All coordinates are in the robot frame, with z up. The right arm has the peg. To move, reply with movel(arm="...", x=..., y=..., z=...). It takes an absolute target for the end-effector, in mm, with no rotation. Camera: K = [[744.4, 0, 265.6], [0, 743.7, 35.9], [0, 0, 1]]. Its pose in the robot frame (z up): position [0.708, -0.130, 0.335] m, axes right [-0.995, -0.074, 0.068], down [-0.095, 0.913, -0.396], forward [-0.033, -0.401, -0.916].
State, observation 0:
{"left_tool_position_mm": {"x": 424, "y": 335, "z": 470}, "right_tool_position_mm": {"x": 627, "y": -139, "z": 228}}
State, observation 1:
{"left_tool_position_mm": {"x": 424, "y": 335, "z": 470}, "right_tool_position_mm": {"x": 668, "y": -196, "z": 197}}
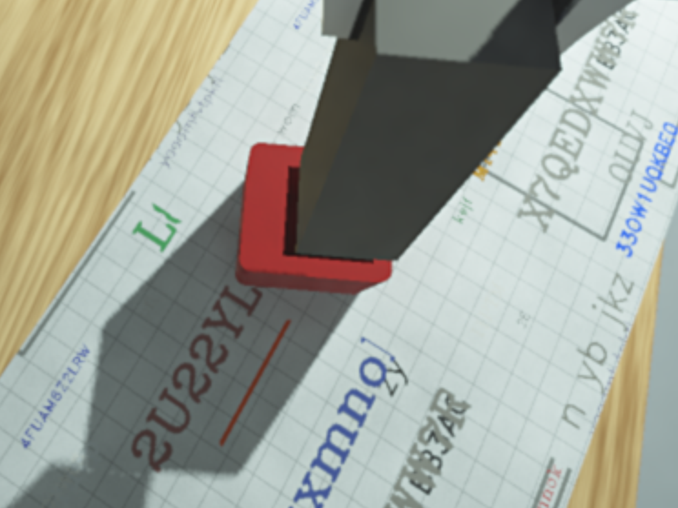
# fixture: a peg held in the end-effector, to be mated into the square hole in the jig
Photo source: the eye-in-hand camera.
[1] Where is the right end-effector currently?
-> {"x": 668, "y": -196, "z": 197}

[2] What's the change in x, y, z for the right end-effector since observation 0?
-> {"x": 41, "y": -57, "z": -31}

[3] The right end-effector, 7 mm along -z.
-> movel(arm="right", x=668, y=-196, z=190)
